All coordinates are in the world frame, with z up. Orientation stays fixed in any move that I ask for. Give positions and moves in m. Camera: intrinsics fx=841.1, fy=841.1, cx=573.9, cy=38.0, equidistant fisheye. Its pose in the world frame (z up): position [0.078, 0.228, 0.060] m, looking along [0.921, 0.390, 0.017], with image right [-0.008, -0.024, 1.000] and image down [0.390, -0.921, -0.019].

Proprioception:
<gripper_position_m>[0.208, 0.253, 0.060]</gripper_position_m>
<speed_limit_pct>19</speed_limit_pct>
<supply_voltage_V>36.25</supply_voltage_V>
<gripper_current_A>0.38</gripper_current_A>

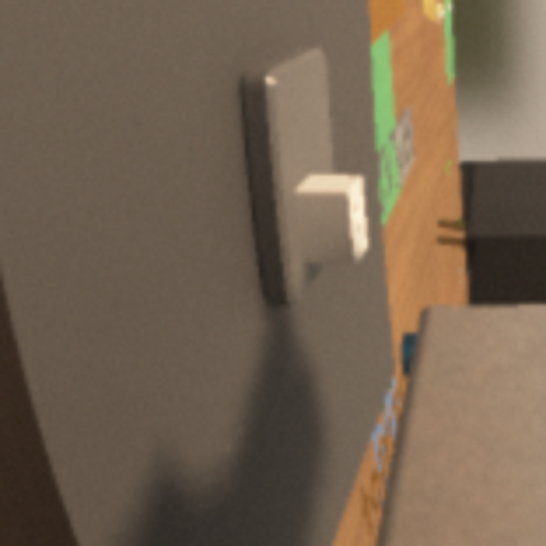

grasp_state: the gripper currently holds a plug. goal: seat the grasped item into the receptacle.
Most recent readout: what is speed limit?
19%

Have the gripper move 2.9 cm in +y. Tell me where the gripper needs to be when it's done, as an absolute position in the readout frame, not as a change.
[0.208, 0.282, 0.060]
